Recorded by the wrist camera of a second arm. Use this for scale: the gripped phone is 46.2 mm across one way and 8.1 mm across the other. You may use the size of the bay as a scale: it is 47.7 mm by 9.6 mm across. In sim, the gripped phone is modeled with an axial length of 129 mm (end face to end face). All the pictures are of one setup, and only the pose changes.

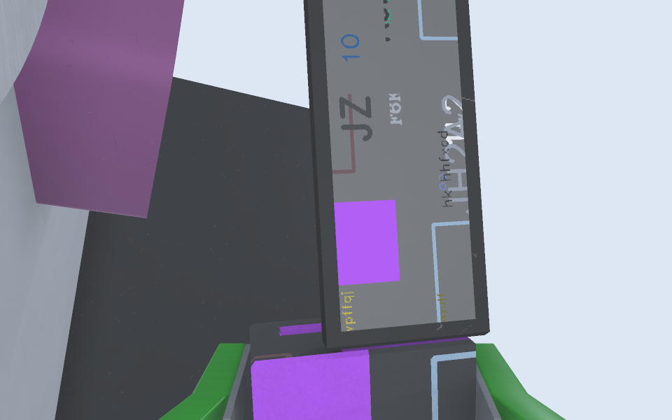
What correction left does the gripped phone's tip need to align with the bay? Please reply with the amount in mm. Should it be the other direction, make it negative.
14.8
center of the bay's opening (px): [355, 322]
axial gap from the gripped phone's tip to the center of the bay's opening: 0.6 mm

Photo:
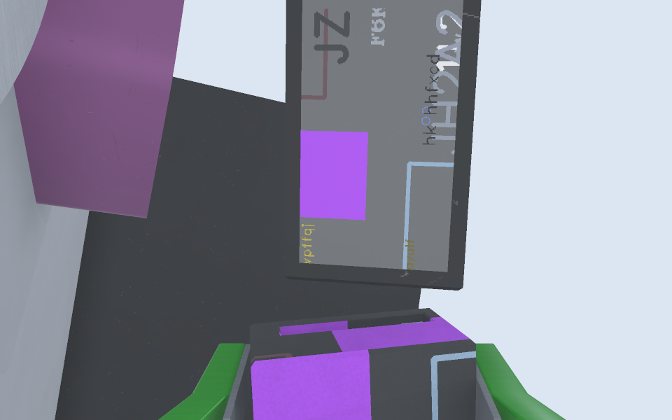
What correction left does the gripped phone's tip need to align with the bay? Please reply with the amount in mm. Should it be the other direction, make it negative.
5.2
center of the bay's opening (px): [355, 322]
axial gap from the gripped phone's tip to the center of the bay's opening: 18.8 mm
